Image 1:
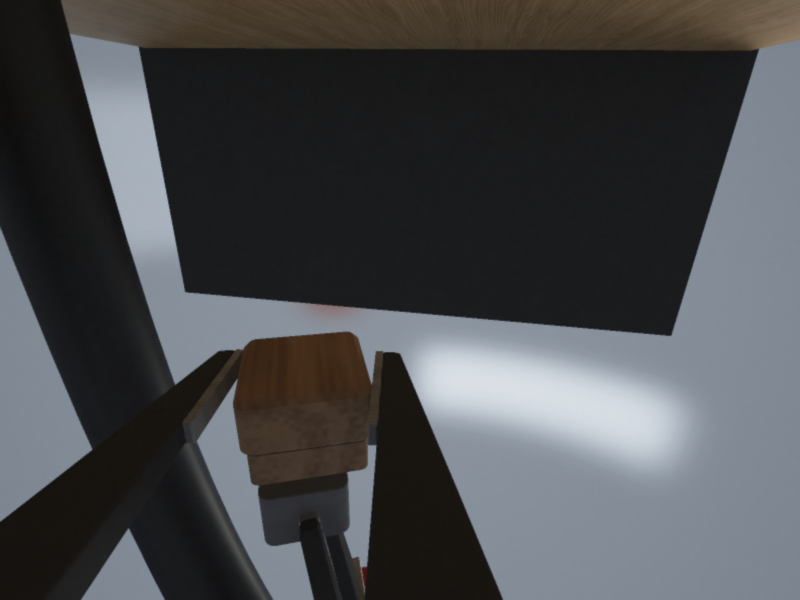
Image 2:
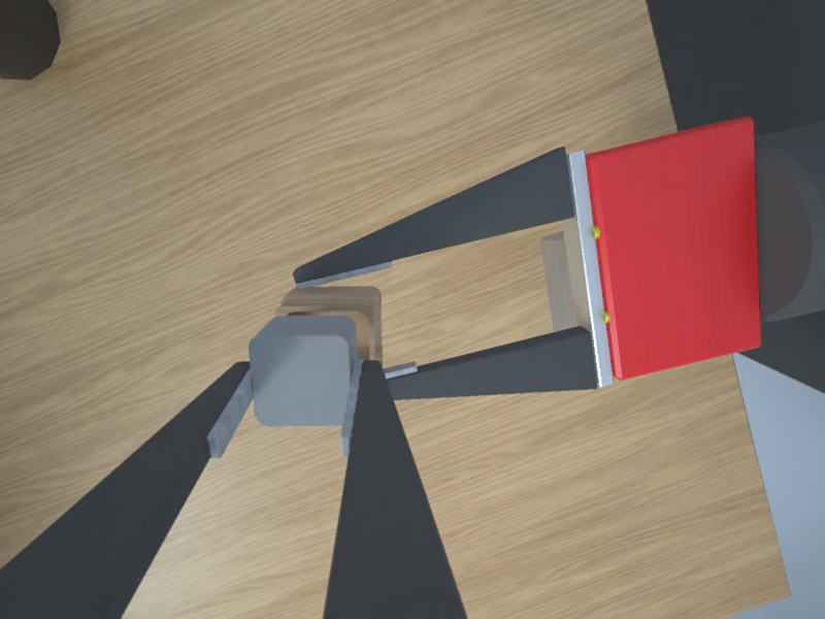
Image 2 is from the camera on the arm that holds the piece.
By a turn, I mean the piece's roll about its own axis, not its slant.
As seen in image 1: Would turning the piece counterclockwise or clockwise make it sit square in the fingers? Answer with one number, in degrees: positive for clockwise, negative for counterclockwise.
0.0
